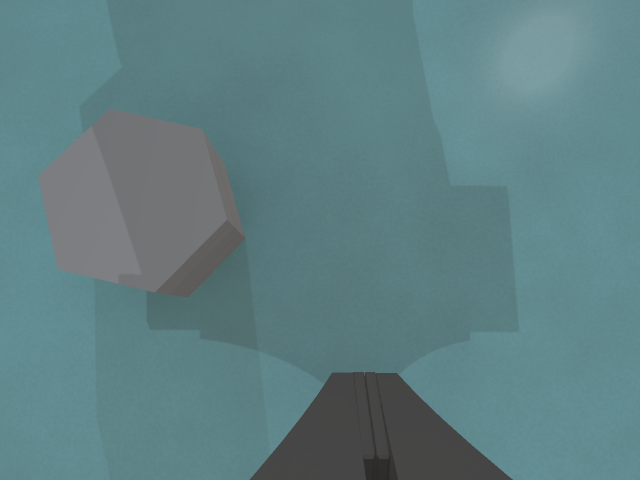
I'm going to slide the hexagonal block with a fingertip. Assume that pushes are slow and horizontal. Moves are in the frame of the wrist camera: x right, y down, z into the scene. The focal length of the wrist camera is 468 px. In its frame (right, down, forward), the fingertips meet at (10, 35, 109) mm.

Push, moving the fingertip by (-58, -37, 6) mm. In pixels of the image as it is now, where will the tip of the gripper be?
(123, 234)

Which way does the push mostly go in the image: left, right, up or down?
left

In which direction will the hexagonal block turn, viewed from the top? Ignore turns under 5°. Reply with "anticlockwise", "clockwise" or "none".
clockwise
